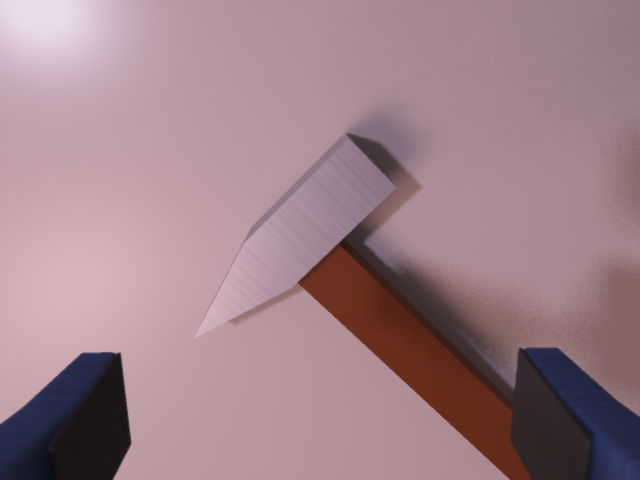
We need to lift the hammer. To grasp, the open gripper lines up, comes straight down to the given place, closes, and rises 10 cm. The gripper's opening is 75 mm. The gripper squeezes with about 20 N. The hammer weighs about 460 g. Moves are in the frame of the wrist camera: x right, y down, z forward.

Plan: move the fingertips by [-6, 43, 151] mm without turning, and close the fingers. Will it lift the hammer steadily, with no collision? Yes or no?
No

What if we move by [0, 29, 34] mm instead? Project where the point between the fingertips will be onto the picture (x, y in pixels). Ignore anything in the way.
[320, 473]

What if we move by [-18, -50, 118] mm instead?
[275, 192]
